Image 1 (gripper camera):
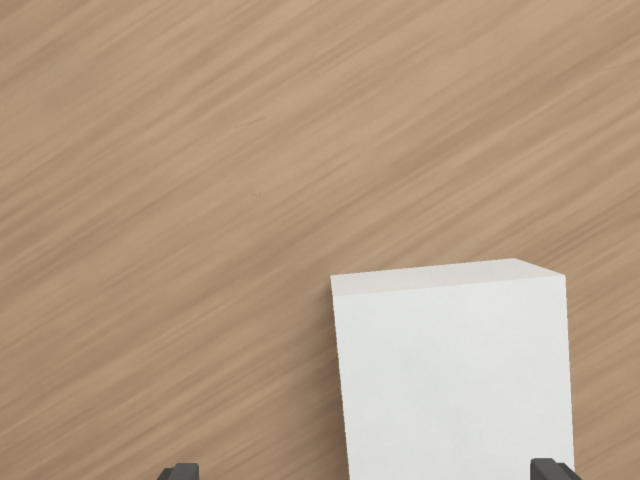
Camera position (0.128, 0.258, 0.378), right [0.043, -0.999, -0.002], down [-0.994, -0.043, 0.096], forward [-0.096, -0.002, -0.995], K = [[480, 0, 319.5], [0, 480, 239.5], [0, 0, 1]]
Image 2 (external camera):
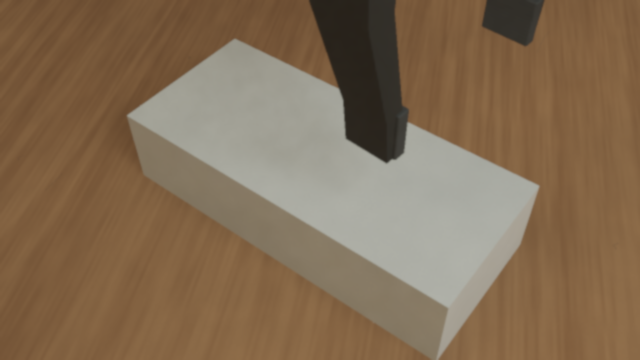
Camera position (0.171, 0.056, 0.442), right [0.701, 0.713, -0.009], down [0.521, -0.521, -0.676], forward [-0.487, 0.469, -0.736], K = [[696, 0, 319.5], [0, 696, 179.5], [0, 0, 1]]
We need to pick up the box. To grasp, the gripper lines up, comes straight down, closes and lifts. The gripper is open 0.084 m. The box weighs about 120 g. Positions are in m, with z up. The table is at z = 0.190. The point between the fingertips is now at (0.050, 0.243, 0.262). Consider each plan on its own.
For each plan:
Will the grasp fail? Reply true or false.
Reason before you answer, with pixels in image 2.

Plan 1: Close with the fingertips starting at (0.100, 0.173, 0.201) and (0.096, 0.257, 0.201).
Open fingertips: (415, 350) and (529, 223)
Their height above the table: 0.011 m
Way in: clear.
The fingers overlap it by 0.029 m from their tips.
Width at the pads: 0.073 m
Once gripped, the pads press on it head-on.
Weight: about 120 g
Center of mass: (322, 179), 0.081 m horizontally from the middle of where it's gripped
The pads can hold that.
Answer: false

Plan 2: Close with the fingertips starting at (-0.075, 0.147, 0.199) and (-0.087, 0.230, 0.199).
Open fingertips: (106, 157) and (223, 71)
Their height above the table: 0.009 m
Way in: clear.
Between the pads: nothing. They close 0.006 m to the side of it.
Answer: true

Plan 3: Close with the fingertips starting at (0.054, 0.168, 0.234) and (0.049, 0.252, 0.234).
Open fingertips: (320, 235) and (448, 122)
Their height above the table: 0.044 m
Way in: clear.
Between the pads: nothing. They close 0.005 m short of it.
Answer: true
